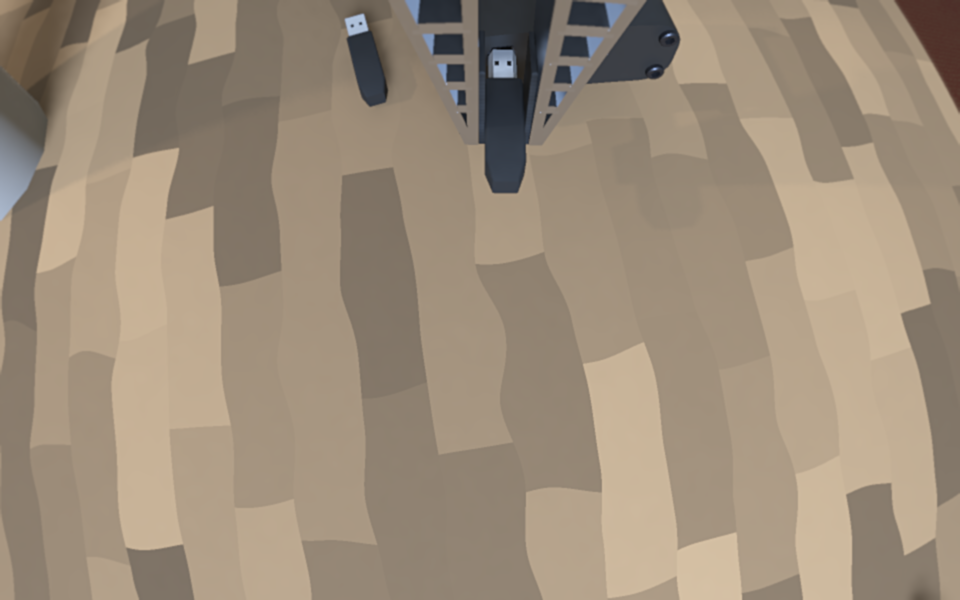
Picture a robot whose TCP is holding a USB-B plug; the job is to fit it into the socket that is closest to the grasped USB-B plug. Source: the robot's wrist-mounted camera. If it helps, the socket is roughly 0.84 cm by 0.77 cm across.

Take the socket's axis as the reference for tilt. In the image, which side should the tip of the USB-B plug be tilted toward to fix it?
Left
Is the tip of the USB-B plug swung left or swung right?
It's swung right.
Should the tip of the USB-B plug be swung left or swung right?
It should be swung left.
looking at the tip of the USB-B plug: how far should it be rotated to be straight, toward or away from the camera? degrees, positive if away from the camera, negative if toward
-3°
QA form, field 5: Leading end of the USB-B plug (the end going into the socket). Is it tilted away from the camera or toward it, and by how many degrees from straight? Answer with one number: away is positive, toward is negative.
3°
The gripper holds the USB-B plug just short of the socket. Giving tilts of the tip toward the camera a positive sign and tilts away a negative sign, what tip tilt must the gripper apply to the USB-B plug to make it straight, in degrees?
+3°
